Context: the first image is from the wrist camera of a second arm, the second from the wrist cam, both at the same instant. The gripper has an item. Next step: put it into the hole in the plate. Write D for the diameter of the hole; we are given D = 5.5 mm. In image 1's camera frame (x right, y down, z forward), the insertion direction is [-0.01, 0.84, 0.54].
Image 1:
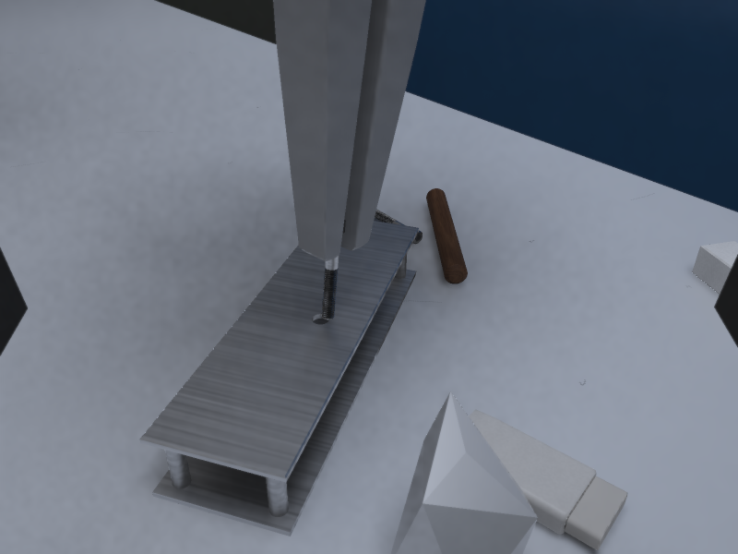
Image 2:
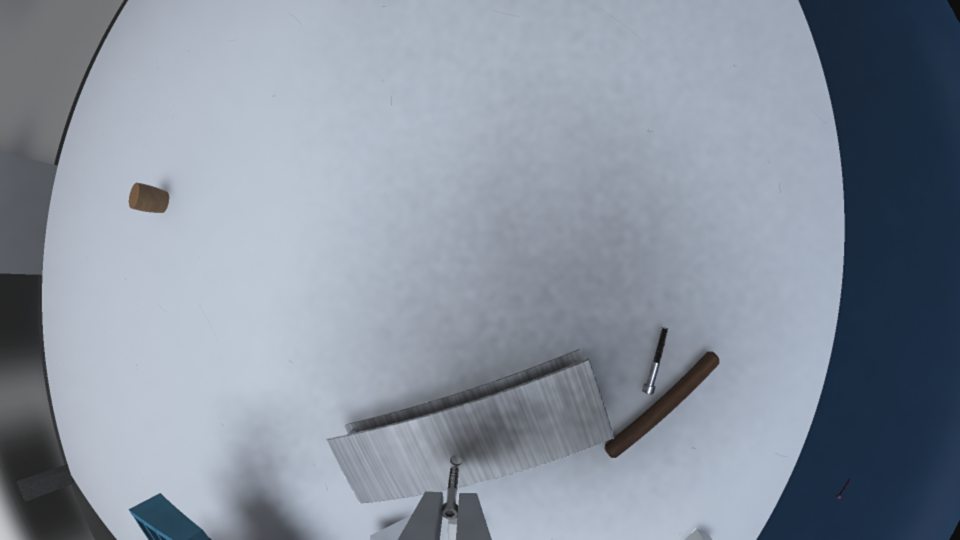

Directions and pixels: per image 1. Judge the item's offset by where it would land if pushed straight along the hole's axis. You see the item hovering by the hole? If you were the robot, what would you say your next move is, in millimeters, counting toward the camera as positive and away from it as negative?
-2.5 mm
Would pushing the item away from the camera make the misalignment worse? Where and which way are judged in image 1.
No
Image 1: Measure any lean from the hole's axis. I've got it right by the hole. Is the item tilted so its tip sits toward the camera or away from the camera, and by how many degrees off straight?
Tip toward the camera, 5°
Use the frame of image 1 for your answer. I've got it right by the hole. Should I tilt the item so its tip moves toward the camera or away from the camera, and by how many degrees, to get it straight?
Tip away from the camera, 5°
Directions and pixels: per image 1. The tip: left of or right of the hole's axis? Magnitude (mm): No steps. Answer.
right, 2.2 mm
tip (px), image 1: (327, 316)
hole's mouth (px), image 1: (320, 319)
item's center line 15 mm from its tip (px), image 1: (330, 273)
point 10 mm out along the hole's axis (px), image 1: (319, 292)
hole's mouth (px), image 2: (456, 460)
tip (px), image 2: (454, 469)
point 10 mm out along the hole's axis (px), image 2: (451, 472)
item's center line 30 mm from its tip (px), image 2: (450, 510)
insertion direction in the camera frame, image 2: [0.13, 0.03, 0.99]
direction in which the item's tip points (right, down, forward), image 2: [0.00, 0.03, 1.00]
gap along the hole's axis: 2.7 mm
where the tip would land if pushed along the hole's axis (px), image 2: (455, 466)
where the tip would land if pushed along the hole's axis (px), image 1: (327, 323)
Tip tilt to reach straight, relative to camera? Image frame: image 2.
2° toward the camera.
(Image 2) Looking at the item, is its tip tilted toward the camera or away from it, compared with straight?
away
